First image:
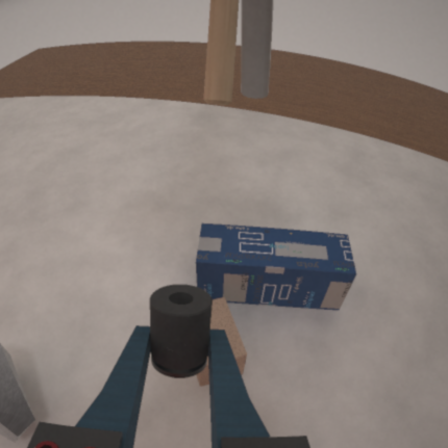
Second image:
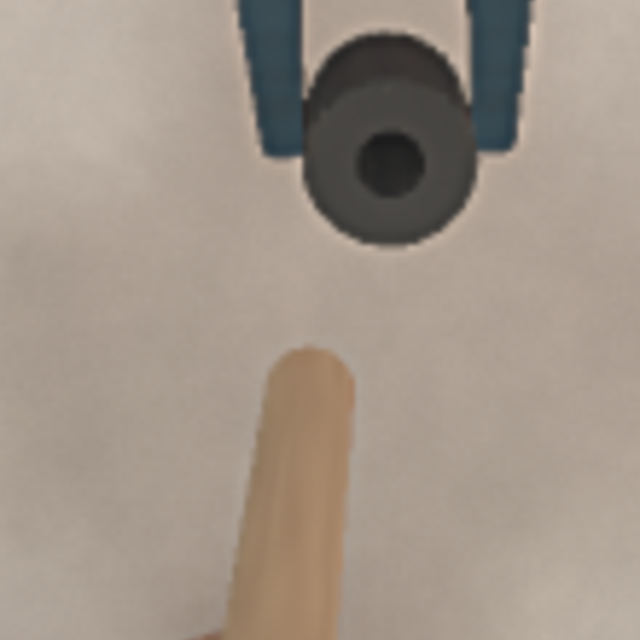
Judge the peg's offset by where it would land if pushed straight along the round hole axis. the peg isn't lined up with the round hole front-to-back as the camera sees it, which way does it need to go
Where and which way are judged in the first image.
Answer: forward, toward the camera

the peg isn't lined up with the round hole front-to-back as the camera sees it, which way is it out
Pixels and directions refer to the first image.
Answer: back, away from the camera

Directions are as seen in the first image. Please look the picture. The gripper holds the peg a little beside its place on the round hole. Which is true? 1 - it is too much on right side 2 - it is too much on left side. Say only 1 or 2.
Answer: 1

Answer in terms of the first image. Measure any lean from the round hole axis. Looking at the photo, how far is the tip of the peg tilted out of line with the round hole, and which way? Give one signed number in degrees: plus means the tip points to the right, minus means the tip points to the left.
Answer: -2°

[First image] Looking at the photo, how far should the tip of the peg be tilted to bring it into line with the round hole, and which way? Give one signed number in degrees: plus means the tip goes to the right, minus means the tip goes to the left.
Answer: 2°
